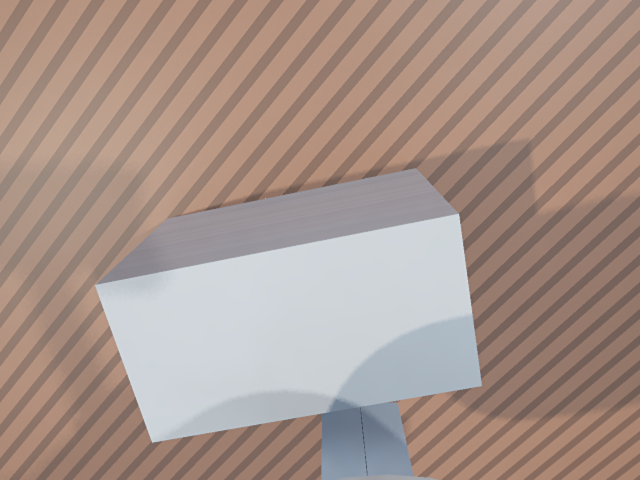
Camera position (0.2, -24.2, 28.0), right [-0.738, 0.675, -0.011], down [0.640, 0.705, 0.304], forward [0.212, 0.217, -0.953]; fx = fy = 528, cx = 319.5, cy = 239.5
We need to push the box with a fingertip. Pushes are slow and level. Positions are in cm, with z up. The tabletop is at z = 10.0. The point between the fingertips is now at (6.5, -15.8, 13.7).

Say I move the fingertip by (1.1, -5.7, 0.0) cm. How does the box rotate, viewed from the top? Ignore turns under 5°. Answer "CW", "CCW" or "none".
CW
